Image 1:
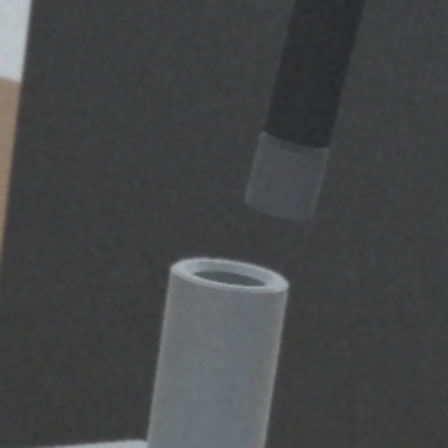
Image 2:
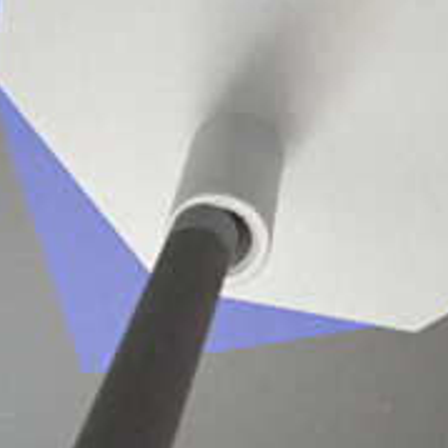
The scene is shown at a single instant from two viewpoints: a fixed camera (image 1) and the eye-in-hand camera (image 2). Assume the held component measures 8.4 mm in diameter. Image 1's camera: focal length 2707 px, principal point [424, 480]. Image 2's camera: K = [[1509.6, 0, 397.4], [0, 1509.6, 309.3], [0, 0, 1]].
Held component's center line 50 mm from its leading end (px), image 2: [141, 402]
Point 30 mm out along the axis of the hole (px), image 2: [192, 352]
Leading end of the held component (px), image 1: [276, 215]
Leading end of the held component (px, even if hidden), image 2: [205, 231]
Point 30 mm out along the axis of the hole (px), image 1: [265, 29]
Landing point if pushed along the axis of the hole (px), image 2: [212, 204]
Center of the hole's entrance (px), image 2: [217, 241]
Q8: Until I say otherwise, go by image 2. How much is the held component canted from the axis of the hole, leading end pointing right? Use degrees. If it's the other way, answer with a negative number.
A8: 2
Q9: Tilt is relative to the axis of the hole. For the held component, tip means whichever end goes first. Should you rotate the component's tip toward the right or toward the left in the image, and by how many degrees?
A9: Toward the left, 2°
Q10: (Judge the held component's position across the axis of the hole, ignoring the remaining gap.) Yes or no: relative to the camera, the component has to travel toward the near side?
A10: No
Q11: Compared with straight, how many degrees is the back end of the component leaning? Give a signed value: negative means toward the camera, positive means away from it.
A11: -5°
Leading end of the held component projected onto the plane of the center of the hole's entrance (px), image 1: [266, 284]
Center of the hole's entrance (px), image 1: [230, 273]
